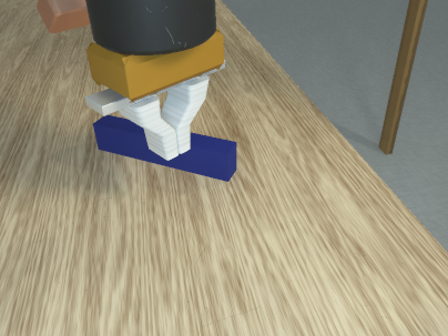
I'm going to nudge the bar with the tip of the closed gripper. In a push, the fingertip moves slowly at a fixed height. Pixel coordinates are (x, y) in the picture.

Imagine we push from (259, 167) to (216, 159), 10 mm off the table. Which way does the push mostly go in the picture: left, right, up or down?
left

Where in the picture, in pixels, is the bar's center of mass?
(162, 145)

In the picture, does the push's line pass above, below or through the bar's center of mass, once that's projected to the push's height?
Through it

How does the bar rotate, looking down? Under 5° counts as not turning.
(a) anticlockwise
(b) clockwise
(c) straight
c
